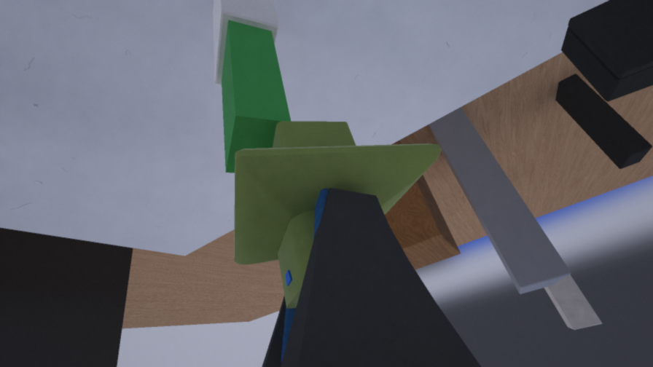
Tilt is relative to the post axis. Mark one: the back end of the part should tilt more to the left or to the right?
left
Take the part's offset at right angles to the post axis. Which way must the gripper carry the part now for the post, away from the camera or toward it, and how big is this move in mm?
Toward the camera, 3.7 mm.
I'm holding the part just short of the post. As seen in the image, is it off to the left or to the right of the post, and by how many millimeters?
To the right, 14.1 mm
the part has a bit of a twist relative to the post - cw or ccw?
ccw
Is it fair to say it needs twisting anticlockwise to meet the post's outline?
No
